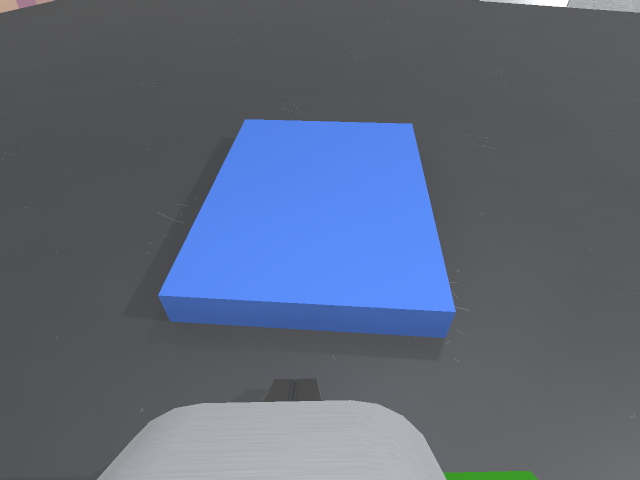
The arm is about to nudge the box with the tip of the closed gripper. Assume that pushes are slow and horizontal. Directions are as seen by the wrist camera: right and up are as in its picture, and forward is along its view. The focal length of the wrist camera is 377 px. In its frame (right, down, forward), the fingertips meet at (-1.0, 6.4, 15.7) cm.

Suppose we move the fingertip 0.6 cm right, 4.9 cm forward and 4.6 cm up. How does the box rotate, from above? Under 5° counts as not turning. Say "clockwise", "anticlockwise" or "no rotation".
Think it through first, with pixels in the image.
The push goes from (295, 392) to (312, 272).
In the image, it goes mostly up.
The center of mass is at (319, 199). Projected to the push's height, it's at (319, 204).
The push's line passes through the center of mass.
Pushing up, through the center of mass, slides it with almost no turn.
Answer: no rotation
